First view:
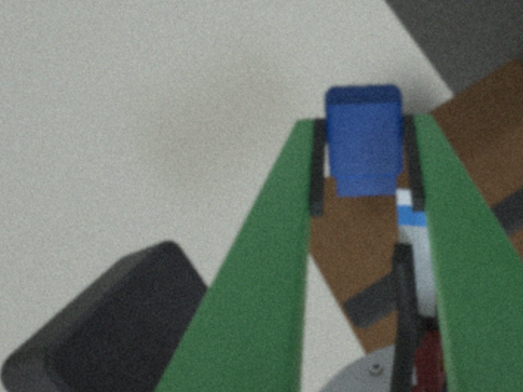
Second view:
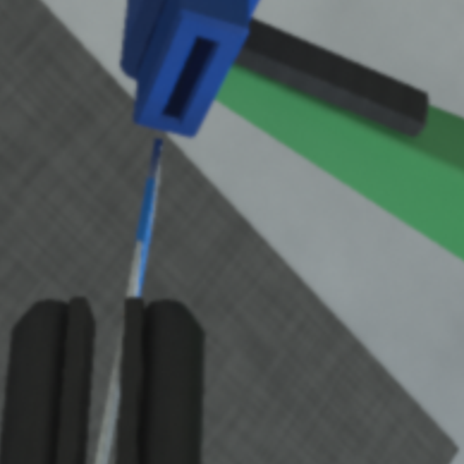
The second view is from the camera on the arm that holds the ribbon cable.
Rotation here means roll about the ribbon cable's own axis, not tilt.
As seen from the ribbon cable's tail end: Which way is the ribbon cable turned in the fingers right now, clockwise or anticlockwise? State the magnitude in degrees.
Clockwise, 8°
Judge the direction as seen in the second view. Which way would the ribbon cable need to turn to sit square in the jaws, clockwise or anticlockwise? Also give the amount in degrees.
Anticlockwise, 8°
